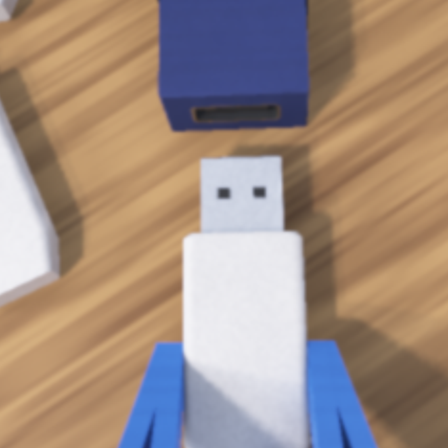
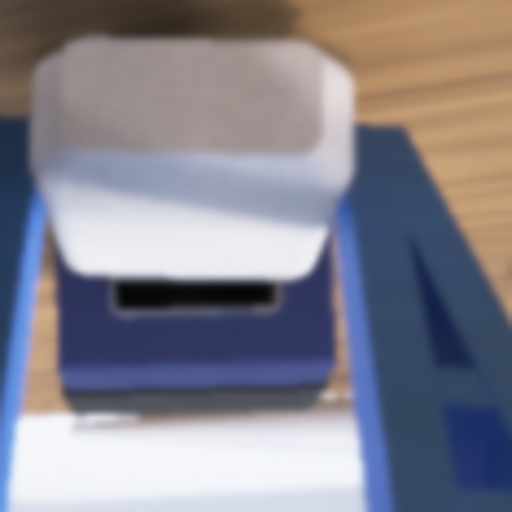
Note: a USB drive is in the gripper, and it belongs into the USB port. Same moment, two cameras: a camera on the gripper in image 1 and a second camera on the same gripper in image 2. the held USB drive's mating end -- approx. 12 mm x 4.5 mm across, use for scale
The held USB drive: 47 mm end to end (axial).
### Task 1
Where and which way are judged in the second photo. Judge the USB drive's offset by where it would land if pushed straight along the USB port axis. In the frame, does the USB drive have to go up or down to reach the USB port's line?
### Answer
It has to go down in the frame.

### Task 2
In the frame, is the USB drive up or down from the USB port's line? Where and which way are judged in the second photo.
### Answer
It's up from the line in the frame.
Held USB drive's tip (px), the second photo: (188, 250)

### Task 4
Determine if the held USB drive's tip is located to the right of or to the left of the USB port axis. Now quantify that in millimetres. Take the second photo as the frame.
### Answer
Left, 1 mm
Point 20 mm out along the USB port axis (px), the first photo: (238, 240)
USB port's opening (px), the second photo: (195, 276)
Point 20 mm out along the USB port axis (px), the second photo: (199, 234)
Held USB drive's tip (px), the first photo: (240, 161)
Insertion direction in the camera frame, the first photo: [-0.01, -0.96, 0.28]

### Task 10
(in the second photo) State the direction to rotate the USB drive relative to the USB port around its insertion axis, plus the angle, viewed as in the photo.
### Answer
counterclockwise, 3°

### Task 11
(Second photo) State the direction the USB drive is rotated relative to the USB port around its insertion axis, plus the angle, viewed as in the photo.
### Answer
clockwise, 3°
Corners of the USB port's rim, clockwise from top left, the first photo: (193, 108), (277, 105), (278, 118), (196, 121)

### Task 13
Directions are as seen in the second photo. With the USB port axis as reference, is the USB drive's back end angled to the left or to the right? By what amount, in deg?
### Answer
0 degrees
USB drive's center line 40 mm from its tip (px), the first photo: (247, 434)
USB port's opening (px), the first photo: (236, 113)
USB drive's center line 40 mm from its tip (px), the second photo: (191, 128)
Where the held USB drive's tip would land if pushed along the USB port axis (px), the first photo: (240, 115)
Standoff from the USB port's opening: 7 mm
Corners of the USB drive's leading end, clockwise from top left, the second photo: (109, 218), (269, 222), (268, 281), (107, 278)
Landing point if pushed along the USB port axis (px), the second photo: (187, 264)
